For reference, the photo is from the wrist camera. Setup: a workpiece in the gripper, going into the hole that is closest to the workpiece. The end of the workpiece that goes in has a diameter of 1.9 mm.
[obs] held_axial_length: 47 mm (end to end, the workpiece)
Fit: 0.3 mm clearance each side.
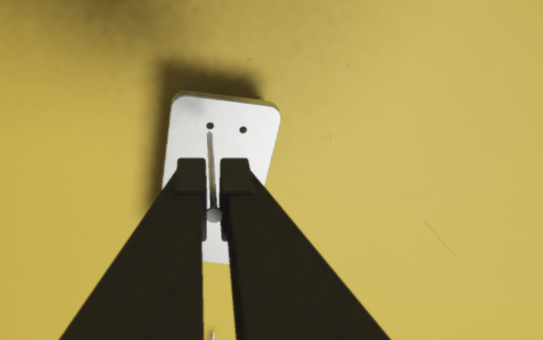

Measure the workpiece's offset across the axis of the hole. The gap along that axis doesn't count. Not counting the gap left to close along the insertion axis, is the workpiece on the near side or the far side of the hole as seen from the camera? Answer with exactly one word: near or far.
near

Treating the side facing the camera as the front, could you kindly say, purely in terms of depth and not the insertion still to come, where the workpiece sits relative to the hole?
In front of it

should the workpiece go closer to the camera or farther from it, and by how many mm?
farther from the camera, 1.2 mm
